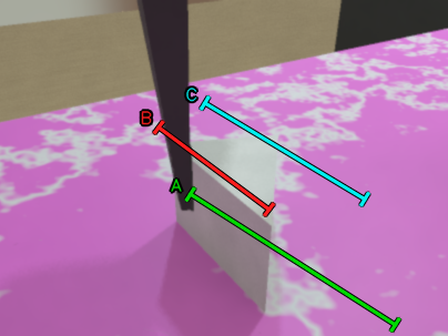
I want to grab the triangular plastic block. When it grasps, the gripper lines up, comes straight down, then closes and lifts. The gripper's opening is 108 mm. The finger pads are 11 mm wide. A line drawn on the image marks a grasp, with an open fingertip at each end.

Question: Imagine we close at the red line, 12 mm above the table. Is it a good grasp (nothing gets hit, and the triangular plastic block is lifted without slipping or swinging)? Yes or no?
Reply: No
